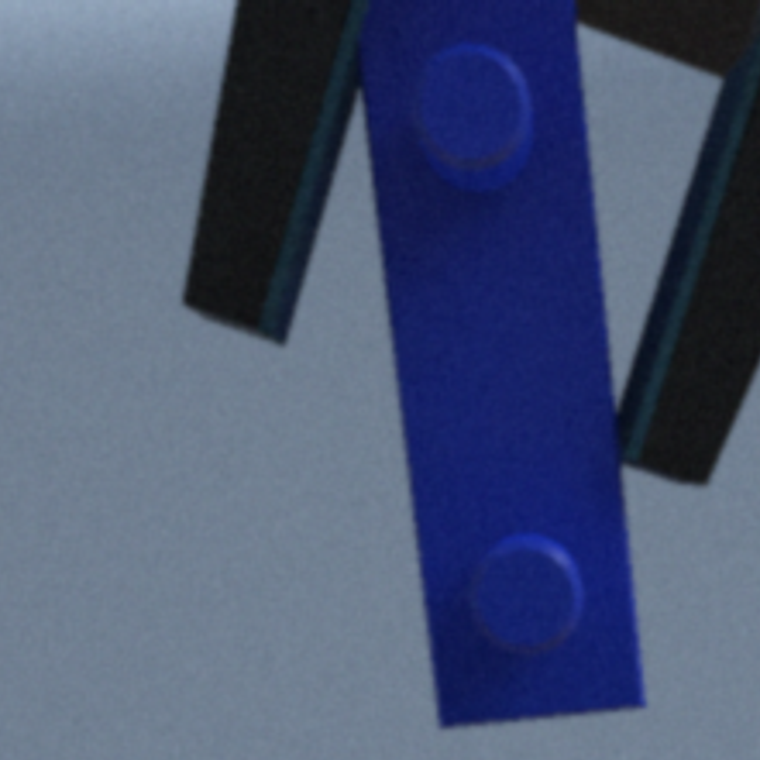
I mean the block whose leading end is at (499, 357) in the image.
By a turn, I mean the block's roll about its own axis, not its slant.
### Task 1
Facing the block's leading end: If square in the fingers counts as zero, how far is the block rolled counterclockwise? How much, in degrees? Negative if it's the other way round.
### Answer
24

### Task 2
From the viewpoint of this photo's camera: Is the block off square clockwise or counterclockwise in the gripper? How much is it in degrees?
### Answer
counterclockwise, 24 degrees

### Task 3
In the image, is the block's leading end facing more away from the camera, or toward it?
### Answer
toward
